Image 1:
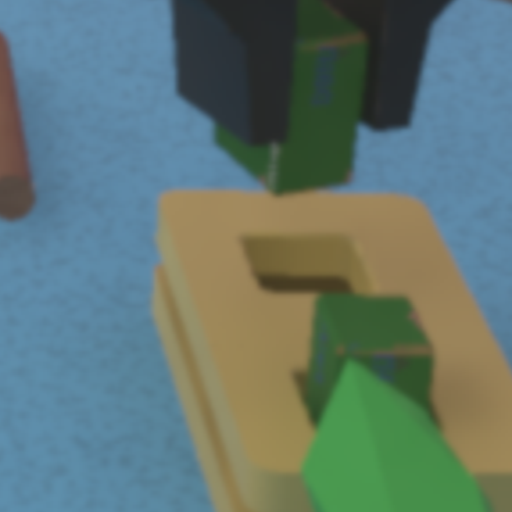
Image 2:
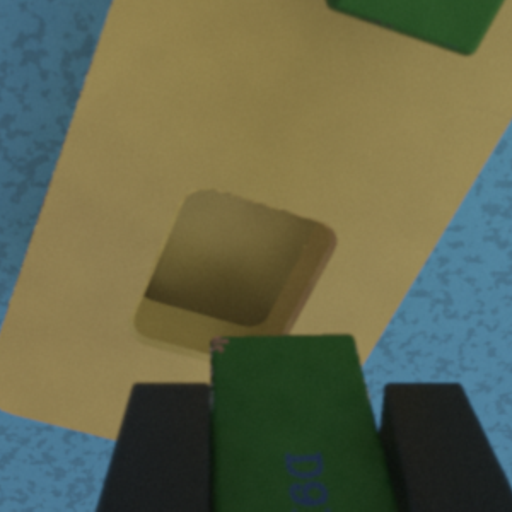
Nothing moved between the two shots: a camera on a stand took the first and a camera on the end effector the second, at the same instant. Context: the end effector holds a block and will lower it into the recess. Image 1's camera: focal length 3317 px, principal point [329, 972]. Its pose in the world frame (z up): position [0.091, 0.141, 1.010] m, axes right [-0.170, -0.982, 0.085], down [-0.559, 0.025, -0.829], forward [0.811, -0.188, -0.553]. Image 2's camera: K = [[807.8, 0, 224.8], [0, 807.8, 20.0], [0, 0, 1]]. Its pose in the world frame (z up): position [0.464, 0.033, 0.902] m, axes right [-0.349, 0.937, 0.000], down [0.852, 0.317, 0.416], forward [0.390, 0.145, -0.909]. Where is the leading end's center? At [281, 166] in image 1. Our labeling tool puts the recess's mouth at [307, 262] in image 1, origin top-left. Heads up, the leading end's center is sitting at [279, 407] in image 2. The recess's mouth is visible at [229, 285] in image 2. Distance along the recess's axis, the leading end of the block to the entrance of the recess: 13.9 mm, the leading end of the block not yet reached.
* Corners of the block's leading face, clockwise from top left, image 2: [218, 337], [344, 334], [336, 473], [219, 476]
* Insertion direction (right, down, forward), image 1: [-0.09, 0.83, 0.55]
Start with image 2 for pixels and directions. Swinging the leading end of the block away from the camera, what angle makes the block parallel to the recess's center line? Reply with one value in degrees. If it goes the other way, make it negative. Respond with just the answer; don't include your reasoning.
-4.4
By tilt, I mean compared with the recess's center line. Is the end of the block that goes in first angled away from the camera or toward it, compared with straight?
away
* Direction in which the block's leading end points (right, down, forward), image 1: [-0.10, 0.78, 0.62]
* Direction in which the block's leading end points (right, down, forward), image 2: [-0.03, -0.34, 0.94]
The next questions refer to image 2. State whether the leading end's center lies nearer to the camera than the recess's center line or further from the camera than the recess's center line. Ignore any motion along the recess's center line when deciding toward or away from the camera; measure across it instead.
Further
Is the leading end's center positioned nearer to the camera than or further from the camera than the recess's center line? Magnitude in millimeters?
2 mm further
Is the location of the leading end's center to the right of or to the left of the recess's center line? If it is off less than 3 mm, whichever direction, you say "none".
Right
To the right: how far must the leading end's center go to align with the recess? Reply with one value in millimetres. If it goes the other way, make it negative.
-4
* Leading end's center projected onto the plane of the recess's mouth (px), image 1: [273, 262]
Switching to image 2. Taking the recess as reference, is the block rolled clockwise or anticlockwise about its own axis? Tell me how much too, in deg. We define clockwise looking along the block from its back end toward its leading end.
20.4° anticlockwise
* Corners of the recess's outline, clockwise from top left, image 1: [239, 232], [350, 234], [378, 293], [262, 291]
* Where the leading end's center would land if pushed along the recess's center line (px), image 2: [271, 297]
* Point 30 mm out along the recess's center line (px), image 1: [326, 50]
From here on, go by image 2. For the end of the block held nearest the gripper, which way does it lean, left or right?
right
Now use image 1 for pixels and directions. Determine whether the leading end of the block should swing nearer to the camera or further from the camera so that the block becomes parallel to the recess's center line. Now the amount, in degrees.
4.7° nearer
